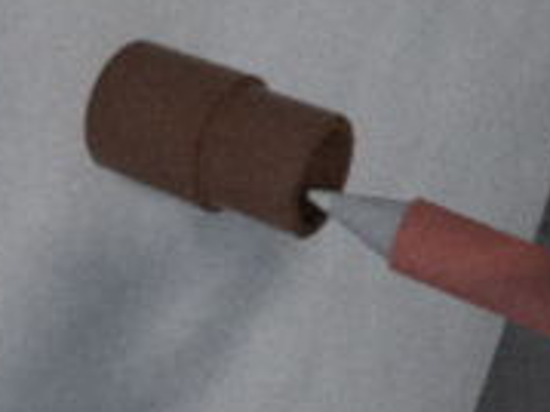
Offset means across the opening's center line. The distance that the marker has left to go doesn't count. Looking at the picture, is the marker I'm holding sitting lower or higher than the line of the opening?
lower
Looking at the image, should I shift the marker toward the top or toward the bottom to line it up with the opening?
Shift it toward the top of the image.
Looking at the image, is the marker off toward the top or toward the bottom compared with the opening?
It's off toward the bottom of the image.
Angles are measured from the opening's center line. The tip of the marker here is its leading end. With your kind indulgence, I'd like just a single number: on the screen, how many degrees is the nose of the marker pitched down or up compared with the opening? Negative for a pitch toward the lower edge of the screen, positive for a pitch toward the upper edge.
+2°
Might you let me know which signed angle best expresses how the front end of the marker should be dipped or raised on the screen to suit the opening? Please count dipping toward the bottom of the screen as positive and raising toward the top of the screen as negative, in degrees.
+2°
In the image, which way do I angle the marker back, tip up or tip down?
Tip down
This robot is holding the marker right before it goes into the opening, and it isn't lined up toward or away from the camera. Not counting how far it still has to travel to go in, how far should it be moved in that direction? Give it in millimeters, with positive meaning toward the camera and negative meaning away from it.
-20.5 mm
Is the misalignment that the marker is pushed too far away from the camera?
No
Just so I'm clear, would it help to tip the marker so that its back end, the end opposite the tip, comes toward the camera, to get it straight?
Yes
